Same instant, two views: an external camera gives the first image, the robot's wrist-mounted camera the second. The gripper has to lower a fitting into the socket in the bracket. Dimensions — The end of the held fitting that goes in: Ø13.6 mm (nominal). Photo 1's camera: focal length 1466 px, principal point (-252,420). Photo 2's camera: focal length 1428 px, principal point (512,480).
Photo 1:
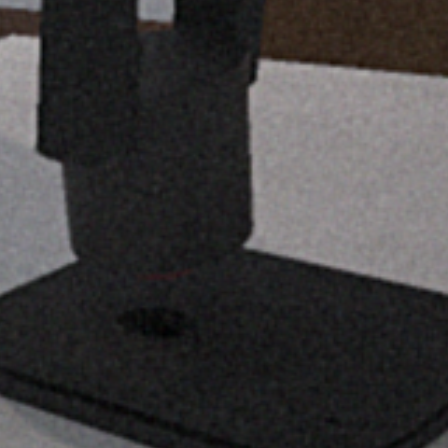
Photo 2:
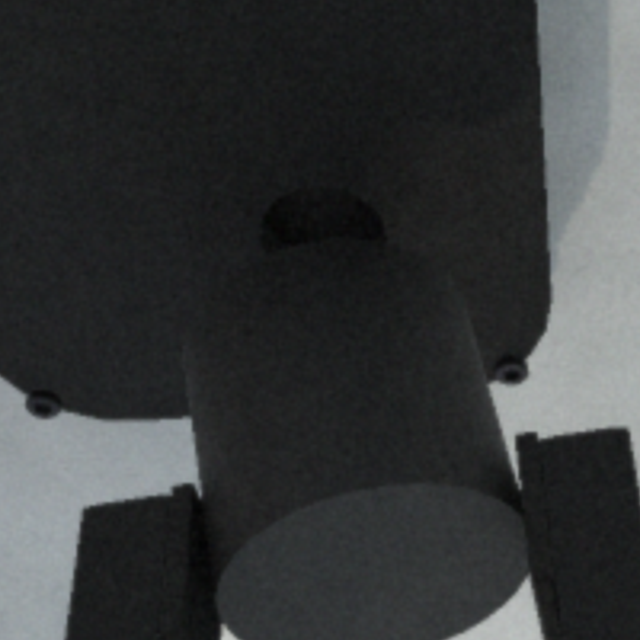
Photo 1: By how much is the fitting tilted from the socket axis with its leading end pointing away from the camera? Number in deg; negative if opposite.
7.7
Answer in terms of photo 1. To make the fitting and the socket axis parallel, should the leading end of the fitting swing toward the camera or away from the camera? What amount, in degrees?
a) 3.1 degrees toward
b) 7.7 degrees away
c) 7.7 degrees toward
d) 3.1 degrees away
c
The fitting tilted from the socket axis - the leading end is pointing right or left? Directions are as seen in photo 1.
right
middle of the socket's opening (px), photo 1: (157,322)
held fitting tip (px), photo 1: (162,264)
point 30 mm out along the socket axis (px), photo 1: (172,152)
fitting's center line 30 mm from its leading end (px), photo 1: (149,97)
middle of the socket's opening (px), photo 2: (323,235)
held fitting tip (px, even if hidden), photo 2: (319,303)
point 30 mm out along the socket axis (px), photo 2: (311,443)
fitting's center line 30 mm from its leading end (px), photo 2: (368,531)
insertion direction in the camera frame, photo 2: [-0.04, -0.79, 0.62]
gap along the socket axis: 10.5 mm
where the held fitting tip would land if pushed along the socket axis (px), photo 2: (323,236)
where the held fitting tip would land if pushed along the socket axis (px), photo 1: (157,322)
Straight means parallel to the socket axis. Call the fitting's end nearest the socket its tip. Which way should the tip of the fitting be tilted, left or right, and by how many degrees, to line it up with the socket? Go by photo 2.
Right, 11.1 degrees
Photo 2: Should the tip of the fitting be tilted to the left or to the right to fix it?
The tip should be tilted to the right.
